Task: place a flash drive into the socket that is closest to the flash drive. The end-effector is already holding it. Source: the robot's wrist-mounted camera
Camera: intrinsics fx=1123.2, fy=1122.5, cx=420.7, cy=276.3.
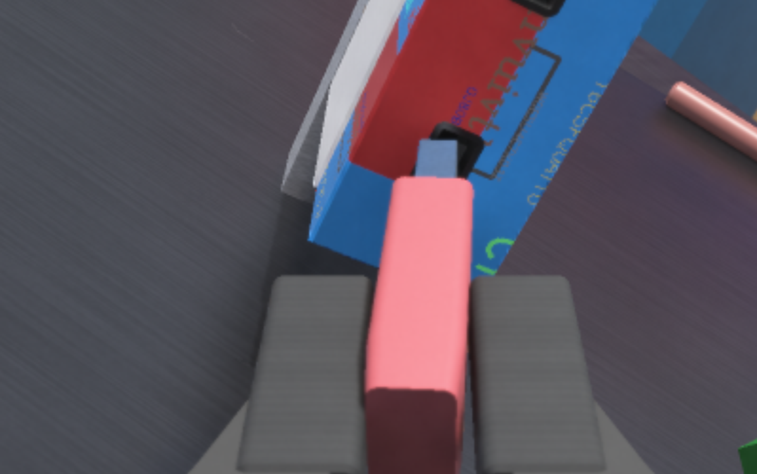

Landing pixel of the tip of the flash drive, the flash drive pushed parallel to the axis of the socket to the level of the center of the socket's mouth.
[438, 177]

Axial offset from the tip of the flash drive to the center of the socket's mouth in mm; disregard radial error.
1.5 mm

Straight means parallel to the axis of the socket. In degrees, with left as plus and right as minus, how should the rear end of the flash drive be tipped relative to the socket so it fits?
-3.8°

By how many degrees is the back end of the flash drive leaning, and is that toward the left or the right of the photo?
3.8°, toward the left.

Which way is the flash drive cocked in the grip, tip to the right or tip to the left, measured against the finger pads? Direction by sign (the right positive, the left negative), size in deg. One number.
3.7

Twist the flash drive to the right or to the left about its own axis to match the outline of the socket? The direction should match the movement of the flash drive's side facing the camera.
right

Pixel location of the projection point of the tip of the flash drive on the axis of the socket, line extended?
[438, 182]

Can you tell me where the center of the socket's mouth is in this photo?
[438, 176]

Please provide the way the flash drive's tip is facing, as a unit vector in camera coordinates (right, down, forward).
[0.06, -0.58, 0.81]

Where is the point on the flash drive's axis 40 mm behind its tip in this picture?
[415, 408]

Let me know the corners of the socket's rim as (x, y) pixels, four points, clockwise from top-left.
[442, 127], [478, 143], [434, 223], [399, 209]

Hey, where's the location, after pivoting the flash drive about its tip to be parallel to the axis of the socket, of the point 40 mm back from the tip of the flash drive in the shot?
[443, 388]

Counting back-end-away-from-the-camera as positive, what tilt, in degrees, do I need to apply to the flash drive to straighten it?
-3.4 degrees

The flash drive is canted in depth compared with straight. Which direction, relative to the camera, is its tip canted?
Toward the camera

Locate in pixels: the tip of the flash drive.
[438, 183]

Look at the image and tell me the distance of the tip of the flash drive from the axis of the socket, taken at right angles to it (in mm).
0.1 mm
